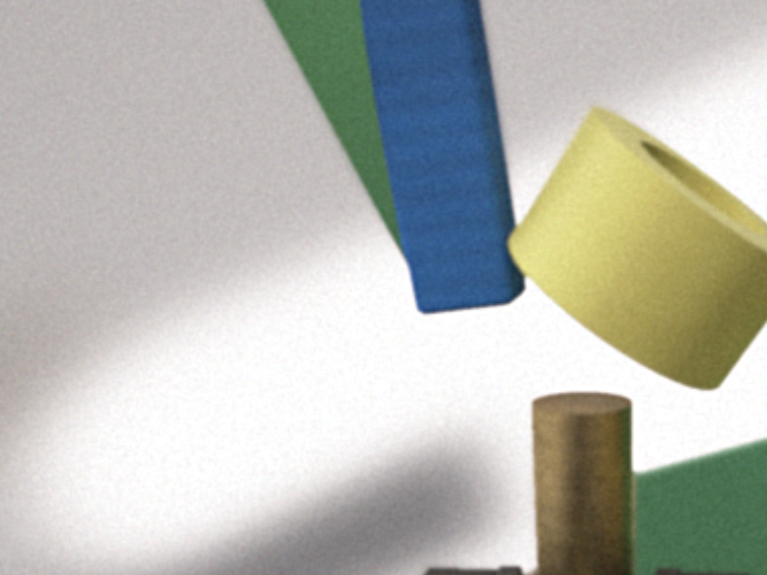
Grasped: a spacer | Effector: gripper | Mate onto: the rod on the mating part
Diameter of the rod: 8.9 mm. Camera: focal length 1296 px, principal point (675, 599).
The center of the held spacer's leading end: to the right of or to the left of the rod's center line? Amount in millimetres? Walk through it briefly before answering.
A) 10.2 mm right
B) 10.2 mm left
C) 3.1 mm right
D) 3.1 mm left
Leading end at (616, 314), rod at (582, 401)
Gap along the axis ≈ 6.8 mm
Pushed straight on, it lands at (617, 394)
Its miss has a component of 35.6 px to the right
Scale that way ≈ 11.65 px/mm
Offset = 35.6 / 11.65 = 3.1 mm
Answer: C

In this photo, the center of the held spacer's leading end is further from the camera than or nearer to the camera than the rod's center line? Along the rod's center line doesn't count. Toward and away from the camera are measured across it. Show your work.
Leading end at (616, 314), rod at (582, 401)
Gap along the axis ≈ 6.8 mm
Pushed straight on, it lands at (617, 394)
Its miss has a component of 6.9 px further from the camera
Scale that way ≈ 2.68 px/mm
Offset = 6.9 / 2.68 = 2.6 mm
Answer: further

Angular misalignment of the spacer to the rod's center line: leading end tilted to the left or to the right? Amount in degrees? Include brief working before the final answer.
Leading end at (616, 314)
10 mm back along its center line: (683, 215)
If it were straight, that would be at (615, 191)
The difference has a component of 68.2 px to the right
At about 12.17 px/mm, that's 68.2 / 12.17 = 5.6 mm
Its tail end leans asin(5.6 / 10) = 34° that way, so its leading end points to the left
Answer: 34 degrees left

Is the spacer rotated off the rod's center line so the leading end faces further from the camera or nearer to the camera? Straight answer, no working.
further

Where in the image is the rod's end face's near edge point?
(581, 414)

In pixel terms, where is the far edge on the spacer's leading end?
(621, 285)

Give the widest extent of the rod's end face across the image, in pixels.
104

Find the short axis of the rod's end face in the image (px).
24

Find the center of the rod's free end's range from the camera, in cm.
11.2 cm

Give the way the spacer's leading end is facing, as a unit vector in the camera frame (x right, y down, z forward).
[-0.57, 0.73, 0.37]

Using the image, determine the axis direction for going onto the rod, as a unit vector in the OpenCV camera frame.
[0.00, 0.93, 0.37]

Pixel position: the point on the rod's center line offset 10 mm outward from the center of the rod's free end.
(579, 281)
